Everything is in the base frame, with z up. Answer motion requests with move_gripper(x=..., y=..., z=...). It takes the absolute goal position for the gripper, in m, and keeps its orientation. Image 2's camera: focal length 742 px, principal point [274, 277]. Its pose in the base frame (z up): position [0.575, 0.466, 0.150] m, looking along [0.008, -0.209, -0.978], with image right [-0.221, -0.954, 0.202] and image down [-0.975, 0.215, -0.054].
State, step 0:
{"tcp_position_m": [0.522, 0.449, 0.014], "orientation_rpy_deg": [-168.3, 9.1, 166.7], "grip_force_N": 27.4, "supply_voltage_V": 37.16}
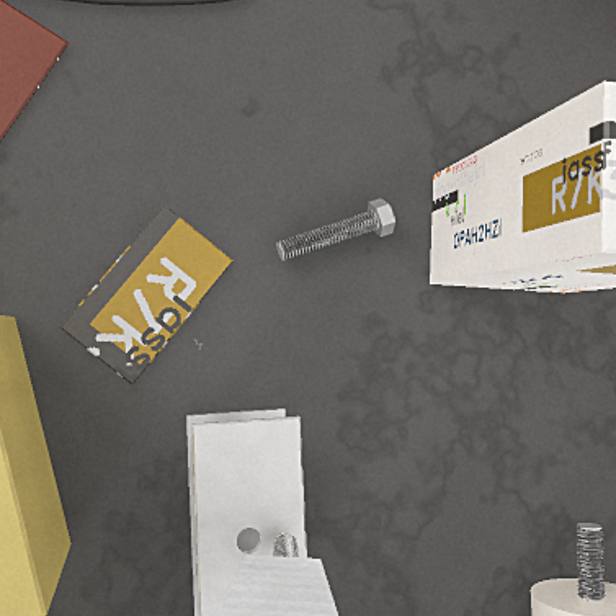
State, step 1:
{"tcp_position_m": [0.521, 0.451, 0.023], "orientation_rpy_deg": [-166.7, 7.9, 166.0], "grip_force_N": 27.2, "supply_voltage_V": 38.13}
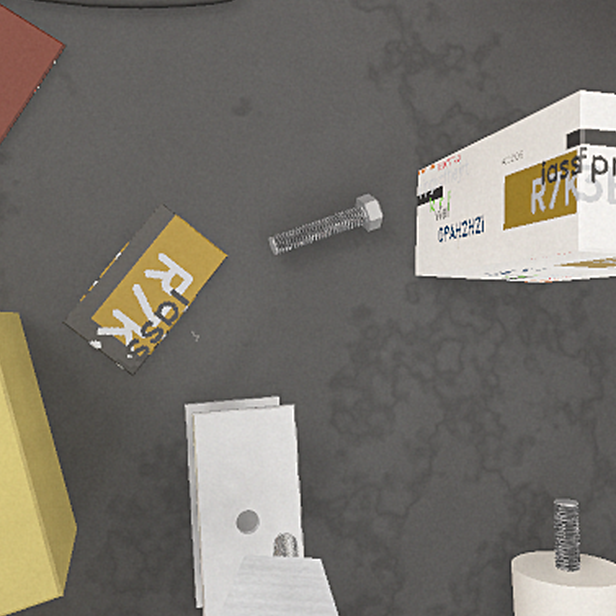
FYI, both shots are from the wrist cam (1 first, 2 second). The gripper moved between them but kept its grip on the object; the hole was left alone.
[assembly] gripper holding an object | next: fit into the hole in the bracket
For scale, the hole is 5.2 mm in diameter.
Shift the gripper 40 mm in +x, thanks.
move_gripper(x=0.561, y=0.451, z=0.023)
